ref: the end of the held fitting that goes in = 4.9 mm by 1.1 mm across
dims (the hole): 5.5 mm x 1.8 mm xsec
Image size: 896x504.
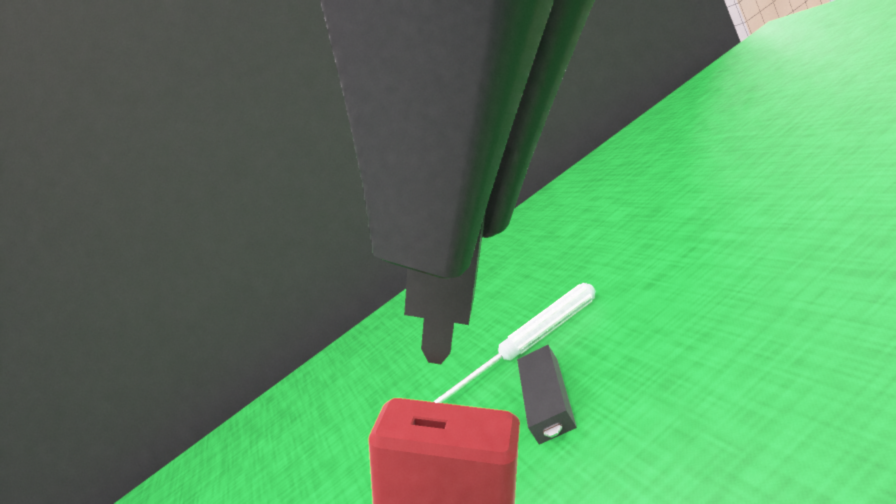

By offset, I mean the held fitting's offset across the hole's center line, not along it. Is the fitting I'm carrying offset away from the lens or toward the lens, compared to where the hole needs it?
It's offset away from the lens.

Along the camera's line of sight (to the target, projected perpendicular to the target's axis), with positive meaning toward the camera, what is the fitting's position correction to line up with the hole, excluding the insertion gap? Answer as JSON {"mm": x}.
{"mm": 3.1}

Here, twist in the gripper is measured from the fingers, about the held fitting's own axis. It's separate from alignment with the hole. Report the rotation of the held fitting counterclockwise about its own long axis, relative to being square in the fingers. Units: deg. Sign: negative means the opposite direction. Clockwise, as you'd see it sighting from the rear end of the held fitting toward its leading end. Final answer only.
15.8

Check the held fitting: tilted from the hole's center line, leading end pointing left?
Yes

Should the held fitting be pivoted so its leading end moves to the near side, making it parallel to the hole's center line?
Yes
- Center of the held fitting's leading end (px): (434, 362)
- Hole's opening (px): (429, 422)
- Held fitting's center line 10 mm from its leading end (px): (440, 312)
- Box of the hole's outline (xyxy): [412, 417, 446, 427]
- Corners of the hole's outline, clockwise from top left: (414, 417), (446, 421), (444, 427), (412, 423)
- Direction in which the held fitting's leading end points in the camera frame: [-0.09, 0.89, 0.44]
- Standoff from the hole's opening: 9.8 mm
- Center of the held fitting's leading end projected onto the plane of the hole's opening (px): (435, 410)
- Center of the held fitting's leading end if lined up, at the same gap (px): (428, 373)
